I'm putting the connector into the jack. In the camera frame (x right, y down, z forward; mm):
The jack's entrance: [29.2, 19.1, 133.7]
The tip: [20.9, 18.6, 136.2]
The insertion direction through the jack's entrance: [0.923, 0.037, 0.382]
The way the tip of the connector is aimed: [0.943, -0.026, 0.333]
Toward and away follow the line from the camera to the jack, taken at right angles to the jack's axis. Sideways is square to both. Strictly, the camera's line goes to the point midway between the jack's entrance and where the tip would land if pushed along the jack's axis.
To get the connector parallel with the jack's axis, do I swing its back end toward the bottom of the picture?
No
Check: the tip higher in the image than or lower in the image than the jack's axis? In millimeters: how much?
Higher, 1 mm
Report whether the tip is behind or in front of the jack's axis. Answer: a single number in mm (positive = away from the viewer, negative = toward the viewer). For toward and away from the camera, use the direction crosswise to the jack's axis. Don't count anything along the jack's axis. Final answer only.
5
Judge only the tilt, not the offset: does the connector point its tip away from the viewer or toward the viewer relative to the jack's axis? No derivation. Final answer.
Toward
